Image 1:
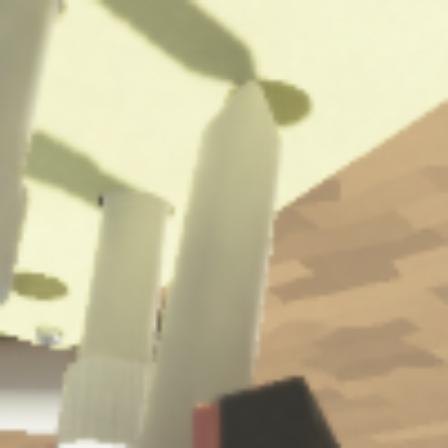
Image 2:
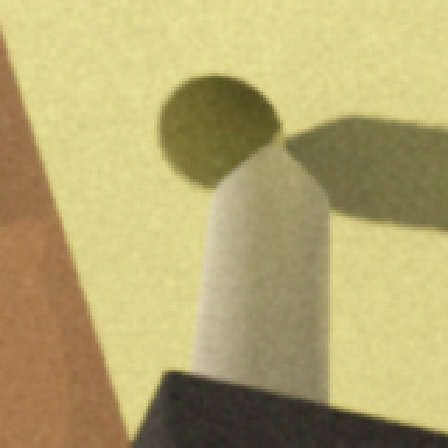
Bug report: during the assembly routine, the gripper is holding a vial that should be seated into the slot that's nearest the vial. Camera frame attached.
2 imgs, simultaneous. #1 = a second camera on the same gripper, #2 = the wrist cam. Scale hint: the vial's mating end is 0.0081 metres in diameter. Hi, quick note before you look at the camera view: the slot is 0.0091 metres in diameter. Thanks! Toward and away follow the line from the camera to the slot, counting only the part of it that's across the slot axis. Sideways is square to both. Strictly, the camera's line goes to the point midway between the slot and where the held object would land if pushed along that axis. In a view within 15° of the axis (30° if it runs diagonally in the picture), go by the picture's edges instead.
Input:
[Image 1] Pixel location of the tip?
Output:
[251, 88]

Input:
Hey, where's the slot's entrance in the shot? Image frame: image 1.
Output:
[267, 105]

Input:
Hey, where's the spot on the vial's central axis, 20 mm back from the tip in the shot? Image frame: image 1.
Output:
[223, 254]

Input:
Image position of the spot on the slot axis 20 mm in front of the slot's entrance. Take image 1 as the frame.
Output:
[258, 290]

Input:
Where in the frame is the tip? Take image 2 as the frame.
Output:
[273, 156]

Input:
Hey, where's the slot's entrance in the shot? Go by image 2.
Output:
[220, 135]

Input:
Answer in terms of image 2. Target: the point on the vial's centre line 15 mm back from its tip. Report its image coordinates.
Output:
[265, 285]

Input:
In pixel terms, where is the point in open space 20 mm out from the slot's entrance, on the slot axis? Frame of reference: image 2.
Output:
[144, 289]

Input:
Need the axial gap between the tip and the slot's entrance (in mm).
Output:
0.3

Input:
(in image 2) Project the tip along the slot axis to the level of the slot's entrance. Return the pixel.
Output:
[274, 154]

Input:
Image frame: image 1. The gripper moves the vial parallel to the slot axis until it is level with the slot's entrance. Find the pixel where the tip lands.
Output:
[251, 85]

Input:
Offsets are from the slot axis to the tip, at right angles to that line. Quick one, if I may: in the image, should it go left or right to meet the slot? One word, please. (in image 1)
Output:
right

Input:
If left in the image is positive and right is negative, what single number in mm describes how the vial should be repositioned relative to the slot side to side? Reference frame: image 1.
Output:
-1.8 mm

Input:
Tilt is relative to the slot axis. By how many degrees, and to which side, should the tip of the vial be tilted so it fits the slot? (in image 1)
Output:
4° to the left

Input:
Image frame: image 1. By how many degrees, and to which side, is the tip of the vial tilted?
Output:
4° to the right

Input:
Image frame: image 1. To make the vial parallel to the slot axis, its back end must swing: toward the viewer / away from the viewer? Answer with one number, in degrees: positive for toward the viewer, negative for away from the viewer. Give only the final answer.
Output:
-9

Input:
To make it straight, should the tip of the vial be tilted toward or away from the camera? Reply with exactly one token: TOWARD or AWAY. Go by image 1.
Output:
TOWARD

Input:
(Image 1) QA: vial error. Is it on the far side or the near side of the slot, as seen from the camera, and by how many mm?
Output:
Near side, 3.6 mm

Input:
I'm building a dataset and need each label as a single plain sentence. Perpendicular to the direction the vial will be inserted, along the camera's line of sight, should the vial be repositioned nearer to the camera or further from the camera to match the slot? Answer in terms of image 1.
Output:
It should be repositioned further from the camera.
